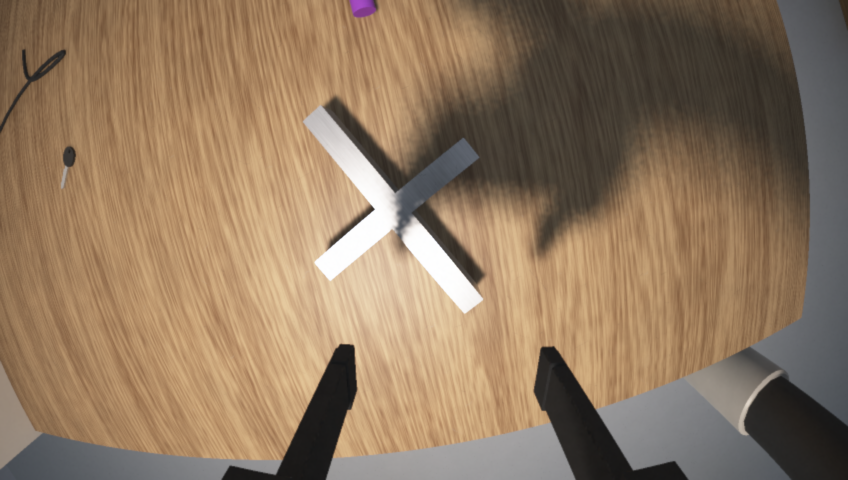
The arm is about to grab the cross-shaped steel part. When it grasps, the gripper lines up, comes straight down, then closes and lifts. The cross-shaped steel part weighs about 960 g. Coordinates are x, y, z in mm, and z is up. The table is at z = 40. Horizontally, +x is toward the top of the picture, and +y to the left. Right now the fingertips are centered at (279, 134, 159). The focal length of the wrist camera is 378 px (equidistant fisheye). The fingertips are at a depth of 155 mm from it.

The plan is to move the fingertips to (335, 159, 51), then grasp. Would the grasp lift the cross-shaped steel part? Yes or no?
Yes
